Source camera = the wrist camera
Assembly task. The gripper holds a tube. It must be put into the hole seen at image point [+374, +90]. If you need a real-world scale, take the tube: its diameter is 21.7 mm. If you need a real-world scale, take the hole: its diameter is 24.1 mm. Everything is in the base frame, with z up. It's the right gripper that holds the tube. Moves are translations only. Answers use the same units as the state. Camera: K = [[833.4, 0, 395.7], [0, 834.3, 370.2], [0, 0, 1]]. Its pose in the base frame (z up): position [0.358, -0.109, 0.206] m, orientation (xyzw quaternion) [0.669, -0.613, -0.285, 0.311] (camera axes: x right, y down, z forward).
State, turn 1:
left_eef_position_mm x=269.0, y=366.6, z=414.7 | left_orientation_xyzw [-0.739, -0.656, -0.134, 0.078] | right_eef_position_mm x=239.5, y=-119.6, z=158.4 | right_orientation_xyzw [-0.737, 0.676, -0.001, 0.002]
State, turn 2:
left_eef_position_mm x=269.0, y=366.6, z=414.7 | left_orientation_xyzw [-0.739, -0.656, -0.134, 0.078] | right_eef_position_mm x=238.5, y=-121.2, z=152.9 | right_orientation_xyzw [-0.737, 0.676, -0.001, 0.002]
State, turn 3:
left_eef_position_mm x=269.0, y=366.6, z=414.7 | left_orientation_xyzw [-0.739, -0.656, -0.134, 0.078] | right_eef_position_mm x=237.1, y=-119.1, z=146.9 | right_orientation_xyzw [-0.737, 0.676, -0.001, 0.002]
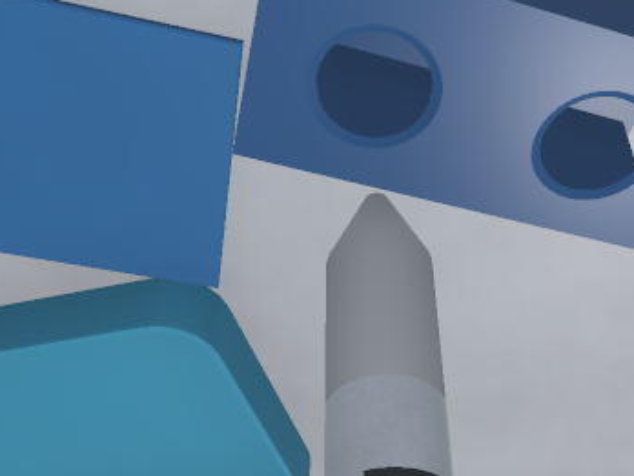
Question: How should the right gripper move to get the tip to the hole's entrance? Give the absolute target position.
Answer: x=258.6, y=-117.0, z=137.9
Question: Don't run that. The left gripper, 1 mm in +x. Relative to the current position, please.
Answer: x=1.0, y=0.0, z=0.0
